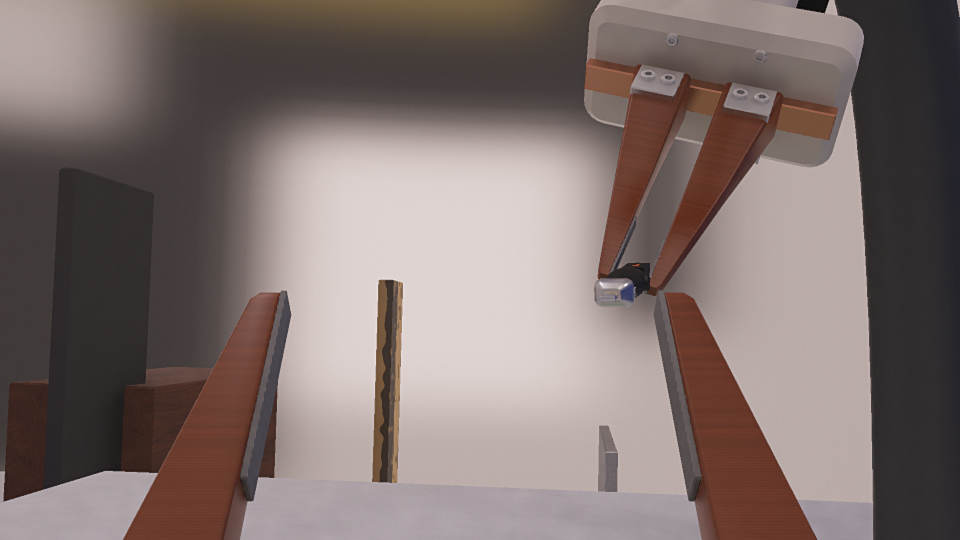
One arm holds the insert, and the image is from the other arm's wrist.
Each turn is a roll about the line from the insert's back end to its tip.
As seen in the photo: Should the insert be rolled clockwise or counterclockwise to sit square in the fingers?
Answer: Clockwise
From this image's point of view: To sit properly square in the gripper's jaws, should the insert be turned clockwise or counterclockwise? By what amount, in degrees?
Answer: 15 degrees clockwise
